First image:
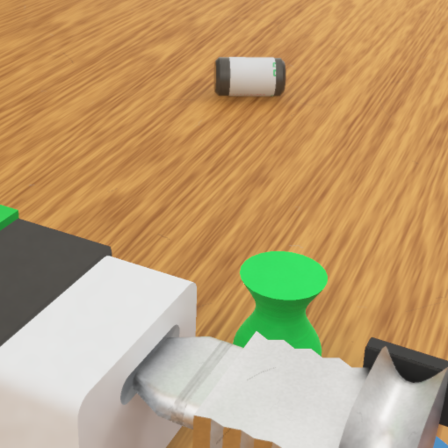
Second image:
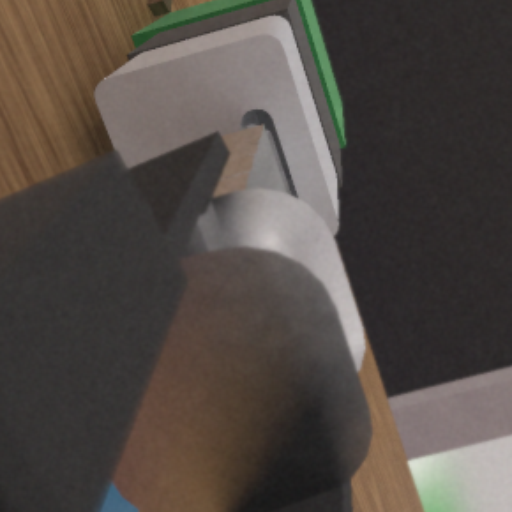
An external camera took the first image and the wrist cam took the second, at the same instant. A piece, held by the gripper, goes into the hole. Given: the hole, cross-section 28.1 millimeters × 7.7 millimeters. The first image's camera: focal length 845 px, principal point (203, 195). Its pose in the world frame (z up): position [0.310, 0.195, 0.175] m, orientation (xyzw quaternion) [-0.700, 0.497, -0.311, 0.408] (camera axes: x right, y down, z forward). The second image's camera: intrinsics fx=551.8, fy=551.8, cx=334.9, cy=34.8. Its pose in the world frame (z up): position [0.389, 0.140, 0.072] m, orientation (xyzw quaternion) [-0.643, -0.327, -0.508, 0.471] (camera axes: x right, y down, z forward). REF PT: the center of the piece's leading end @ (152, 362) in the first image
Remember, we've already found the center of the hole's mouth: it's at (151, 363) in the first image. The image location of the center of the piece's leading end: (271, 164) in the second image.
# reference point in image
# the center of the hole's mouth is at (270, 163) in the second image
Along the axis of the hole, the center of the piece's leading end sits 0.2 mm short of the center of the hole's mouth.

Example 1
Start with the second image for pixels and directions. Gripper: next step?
It's lined up and straight, so slide it straight in.
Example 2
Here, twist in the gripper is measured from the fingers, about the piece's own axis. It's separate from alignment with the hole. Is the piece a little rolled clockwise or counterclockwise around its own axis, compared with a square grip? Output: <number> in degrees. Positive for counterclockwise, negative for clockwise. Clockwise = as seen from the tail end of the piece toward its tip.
-7.3
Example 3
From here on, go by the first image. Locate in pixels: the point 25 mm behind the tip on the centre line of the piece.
(248, 397)
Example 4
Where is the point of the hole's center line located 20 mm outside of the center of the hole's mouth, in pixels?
(227, 390)
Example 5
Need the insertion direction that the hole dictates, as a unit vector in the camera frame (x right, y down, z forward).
[-0.89, -0.24, 0.39]
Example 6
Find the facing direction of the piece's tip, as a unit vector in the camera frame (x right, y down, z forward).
[-0.89, -0.24, 0.39]
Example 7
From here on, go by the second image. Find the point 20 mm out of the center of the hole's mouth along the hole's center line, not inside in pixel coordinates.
(260, 206)
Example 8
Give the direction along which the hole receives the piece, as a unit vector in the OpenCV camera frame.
[-0.02, -0.20, 0.98]
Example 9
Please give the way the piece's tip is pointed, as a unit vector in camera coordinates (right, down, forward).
[-0.02, -0.20, 0.98]
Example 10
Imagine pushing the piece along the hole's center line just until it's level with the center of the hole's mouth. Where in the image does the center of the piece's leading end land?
(271, 163)
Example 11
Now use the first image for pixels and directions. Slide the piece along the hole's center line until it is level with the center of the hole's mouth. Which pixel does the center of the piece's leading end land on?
(151, 362)
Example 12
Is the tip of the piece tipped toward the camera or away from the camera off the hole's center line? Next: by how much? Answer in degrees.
0.0 degrees
